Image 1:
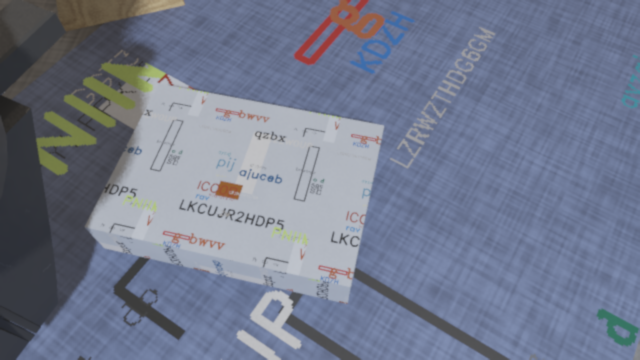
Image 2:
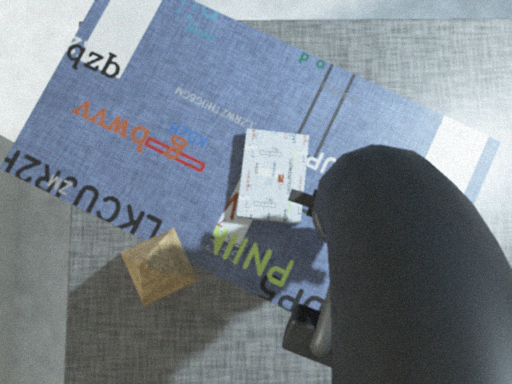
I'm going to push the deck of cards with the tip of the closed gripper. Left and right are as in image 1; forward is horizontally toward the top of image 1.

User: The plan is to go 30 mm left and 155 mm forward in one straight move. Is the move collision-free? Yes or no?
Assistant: No
